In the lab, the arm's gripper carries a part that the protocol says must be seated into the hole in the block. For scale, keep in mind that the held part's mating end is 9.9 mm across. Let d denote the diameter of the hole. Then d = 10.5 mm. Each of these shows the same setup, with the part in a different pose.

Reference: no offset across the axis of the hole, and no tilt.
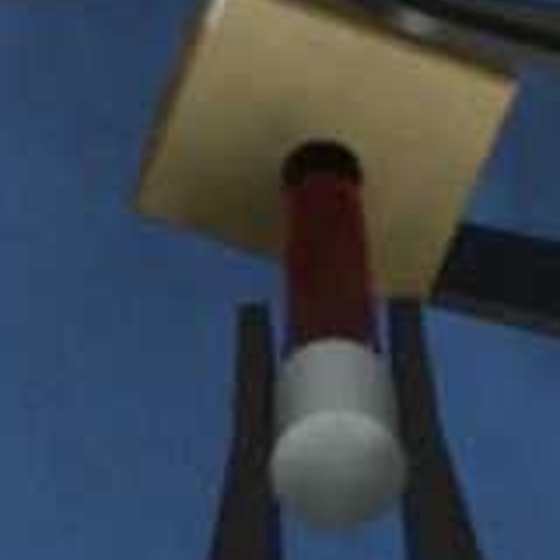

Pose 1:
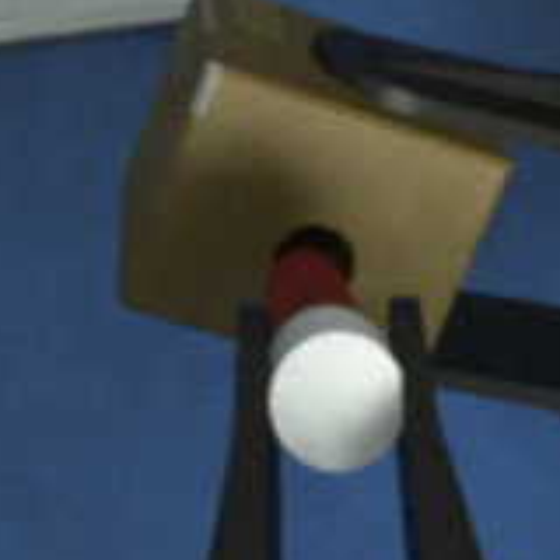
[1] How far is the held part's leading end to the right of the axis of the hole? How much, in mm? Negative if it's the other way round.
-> -1.7
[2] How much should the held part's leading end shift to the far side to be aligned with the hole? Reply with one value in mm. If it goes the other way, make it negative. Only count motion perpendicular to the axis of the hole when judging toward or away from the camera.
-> -1.0
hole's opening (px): (313, 265)
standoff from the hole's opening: 3.2 mm

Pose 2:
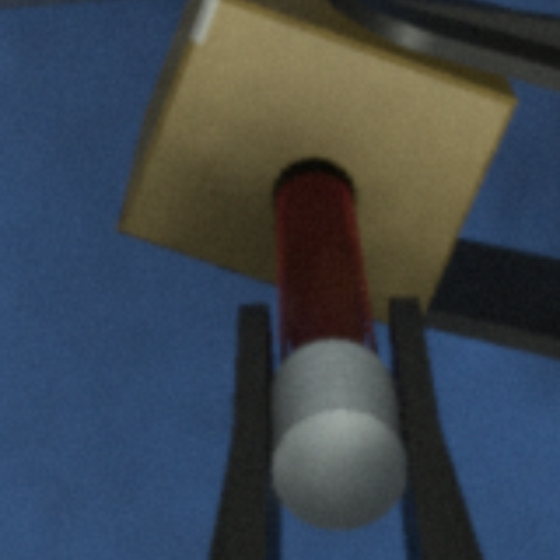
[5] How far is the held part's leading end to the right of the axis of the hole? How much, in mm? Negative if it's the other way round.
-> 0.0
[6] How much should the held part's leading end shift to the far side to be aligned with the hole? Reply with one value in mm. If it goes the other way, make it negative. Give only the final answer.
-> 0.0
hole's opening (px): (314, 198)
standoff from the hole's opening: 2.6 mm
